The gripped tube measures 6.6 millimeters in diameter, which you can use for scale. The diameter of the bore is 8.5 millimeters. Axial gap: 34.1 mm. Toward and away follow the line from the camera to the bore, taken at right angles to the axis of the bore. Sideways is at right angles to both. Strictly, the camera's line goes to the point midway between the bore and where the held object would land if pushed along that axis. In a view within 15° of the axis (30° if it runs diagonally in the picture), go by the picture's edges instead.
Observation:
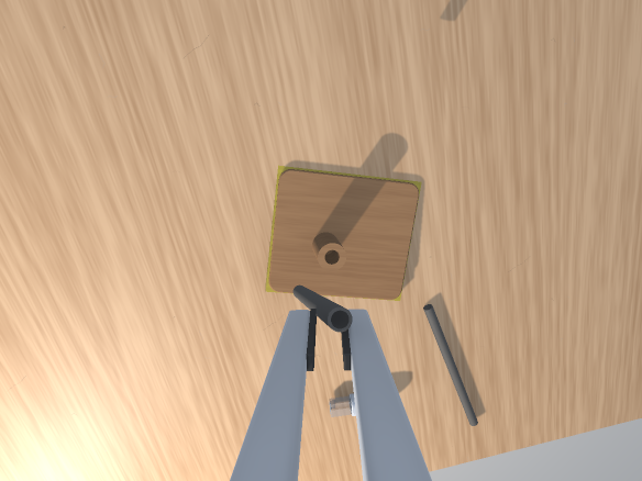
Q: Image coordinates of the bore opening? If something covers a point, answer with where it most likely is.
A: (332,257)
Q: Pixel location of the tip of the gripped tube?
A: (299,291)
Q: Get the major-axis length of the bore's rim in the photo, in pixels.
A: 15
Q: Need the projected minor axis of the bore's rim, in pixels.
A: 14
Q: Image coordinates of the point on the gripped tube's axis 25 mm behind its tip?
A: (304,295)
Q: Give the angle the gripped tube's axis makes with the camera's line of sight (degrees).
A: 6
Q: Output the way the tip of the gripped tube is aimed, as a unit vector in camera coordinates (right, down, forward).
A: [-0.14, 0.00, 0.99]
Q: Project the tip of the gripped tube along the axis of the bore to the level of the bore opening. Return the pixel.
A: (293,270)
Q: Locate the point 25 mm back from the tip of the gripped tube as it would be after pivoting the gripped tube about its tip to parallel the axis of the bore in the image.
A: (304,311)
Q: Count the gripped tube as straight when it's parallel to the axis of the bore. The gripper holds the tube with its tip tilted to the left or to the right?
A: The tip is tilted to the left.
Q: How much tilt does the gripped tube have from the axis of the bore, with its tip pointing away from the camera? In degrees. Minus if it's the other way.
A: 16
